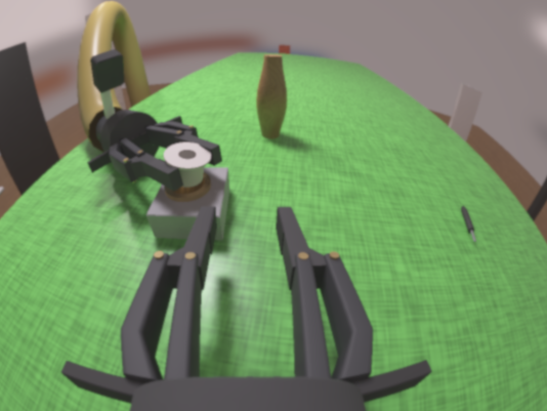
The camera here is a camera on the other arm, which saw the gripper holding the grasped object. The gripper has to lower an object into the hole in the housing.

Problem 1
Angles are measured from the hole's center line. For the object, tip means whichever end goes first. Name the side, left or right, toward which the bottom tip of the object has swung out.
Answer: left

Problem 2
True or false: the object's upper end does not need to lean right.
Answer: true

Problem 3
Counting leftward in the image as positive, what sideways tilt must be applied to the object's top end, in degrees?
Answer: 10°

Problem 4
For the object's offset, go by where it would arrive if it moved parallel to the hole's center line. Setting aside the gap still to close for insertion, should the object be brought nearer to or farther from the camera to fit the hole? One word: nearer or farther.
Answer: nearer

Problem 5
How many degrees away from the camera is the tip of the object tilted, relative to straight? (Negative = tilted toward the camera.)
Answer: 5°

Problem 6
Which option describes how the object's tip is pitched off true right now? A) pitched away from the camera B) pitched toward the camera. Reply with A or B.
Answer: A

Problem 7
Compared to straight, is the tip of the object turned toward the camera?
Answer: No
